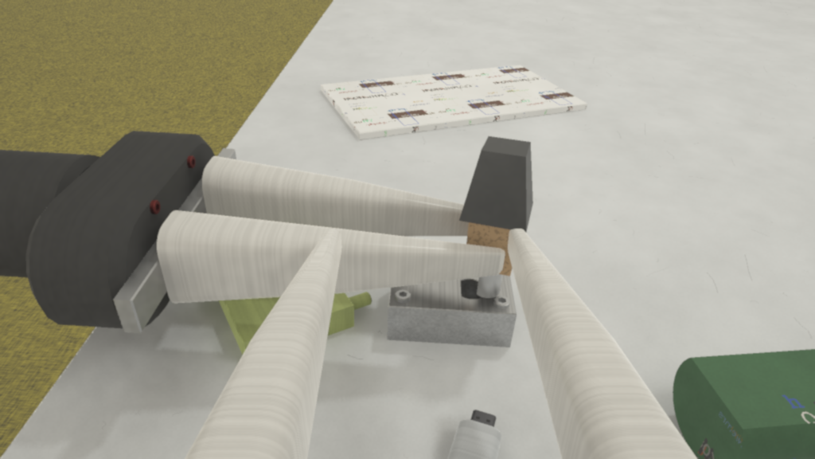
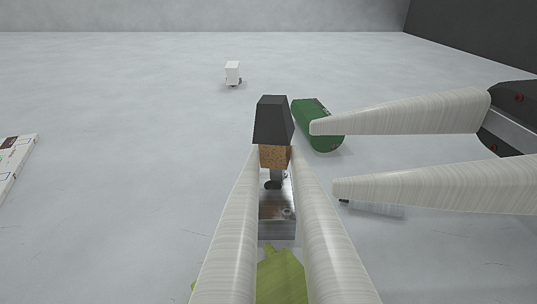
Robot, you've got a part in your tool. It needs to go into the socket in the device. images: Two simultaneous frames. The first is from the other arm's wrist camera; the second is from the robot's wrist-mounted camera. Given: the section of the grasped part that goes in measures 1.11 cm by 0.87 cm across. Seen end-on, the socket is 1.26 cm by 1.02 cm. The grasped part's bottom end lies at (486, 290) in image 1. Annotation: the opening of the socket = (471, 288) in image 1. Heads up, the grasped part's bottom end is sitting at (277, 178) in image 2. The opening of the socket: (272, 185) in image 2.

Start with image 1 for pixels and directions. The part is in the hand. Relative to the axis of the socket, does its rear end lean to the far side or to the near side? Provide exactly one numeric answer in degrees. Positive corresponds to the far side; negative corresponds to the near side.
4

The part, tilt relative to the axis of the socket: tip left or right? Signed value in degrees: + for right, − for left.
1

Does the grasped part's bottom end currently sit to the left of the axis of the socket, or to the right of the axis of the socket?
right

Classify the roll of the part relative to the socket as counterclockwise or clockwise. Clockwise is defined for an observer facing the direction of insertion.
clockwise

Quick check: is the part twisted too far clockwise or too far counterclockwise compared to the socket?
clockwise

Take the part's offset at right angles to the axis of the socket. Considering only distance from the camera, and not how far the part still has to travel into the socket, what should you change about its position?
Move it farther from the camera

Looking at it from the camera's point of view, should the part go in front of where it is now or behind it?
behind
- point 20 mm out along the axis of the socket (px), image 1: (476, 249)
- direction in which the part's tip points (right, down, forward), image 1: [-0.04, 0.86, 0.50]
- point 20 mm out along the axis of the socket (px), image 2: (273, 162)
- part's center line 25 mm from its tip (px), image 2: (275, 149)
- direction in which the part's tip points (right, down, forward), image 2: [0.08, 0.85, 0.52]
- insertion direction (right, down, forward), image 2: [0.00, 0.86, 0.52]
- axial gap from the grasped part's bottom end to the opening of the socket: 2 mm
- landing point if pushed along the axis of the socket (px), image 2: (277, 180)
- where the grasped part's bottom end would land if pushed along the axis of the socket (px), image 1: (485, 294)
